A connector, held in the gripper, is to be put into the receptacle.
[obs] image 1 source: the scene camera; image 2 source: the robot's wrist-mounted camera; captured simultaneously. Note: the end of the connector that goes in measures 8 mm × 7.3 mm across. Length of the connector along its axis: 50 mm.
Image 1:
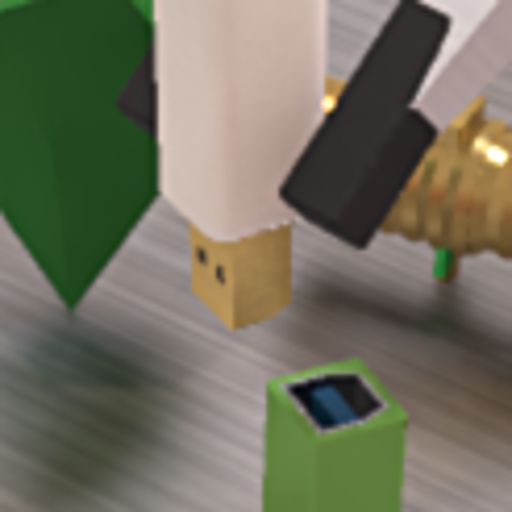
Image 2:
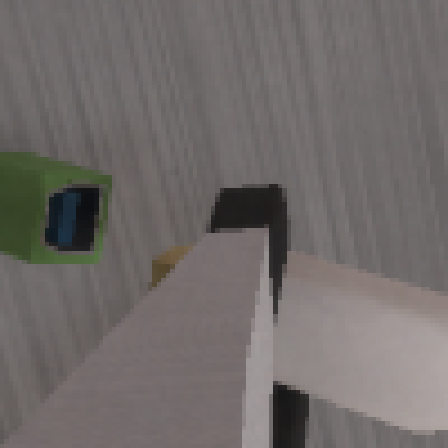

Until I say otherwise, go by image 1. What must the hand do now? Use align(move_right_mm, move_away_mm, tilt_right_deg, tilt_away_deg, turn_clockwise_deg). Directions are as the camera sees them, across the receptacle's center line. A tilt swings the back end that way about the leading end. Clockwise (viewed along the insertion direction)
align(9.6, -0.9, 2, 1, 5)
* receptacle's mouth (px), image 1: [336, 399]
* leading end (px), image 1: [244, 301]
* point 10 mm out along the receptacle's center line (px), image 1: [341, 318]
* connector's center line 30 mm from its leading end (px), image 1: [240, 37]
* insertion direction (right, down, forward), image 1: [-0.09, 0.80, 0.59]
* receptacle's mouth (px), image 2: [72, 218]
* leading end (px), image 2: [172, 278]
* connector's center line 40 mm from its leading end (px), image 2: [424, 359]
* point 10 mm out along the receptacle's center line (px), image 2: [122, 234]
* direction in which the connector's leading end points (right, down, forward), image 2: [-0.77, -0.13, 0.63]
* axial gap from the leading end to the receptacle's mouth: 11 mm
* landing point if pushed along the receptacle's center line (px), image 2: [117, 260]
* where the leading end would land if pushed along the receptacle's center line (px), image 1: [241, 390]

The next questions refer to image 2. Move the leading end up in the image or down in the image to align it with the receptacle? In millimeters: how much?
up, 3 mm

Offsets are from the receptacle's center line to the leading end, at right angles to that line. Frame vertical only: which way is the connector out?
Toward the bottom
